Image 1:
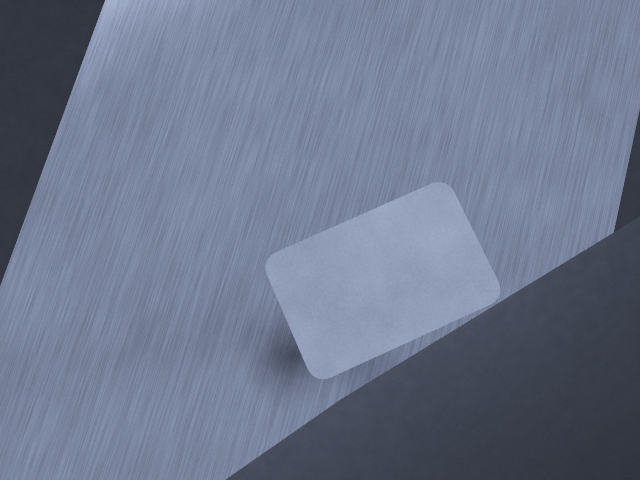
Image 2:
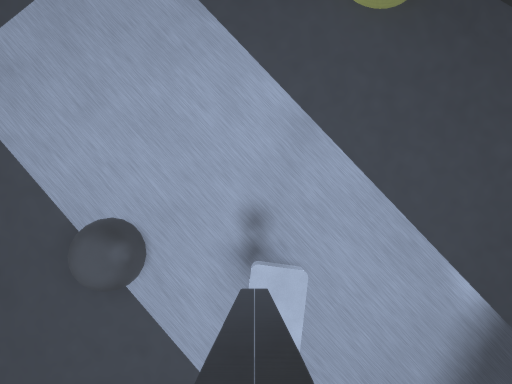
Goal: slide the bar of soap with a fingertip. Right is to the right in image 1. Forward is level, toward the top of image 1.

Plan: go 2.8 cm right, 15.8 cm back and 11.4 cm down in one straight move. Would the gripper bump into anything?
No.
